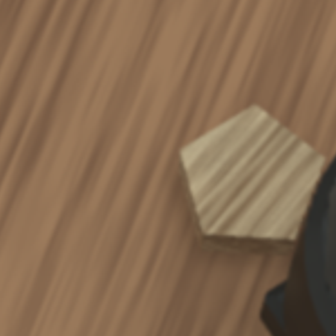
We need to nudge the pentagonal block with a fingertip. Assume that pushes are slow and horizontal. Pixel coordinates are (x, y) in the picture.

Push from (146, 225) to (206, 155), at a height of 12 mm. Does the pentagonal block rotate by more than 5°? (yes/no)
yes
